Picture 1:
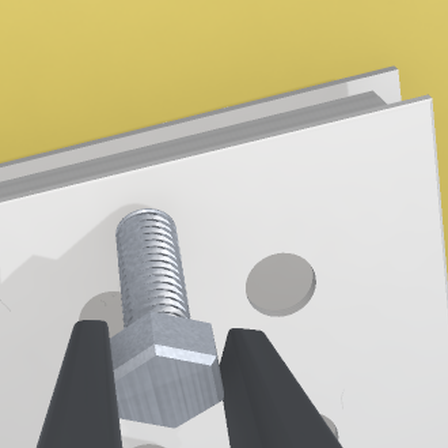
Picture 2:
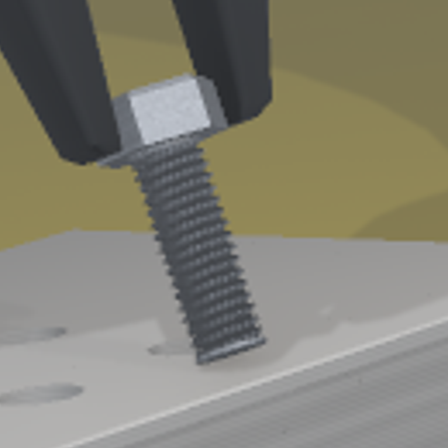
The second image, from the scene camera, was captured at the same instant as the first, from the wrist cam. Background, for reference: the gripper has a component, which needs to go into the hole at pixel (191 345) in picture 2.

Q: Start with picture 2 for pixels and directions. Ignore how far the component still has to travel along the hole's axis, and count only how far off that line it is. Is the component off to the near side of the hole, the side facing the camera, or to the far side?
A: near
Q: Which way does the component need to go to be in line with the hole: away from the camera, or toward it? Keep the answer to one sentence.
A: It needs to go away from the camera.
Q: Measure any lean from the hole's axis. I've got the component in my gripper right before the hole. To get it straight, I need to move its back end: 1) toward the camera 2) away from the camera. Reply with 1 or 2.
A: 1
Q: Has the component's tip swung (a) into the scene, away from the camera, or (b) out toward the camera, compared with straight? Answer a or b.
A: b
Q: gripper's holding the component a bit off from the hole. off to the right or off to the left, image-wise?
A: to the right
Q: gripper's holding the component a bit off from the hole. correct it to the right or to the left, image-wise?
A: to the left
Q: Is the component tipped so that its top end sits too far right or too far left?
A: left
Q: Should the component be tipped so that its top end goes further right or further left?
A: right
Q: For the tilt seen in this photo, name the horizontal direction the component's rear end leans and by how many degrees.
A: Left, 11°
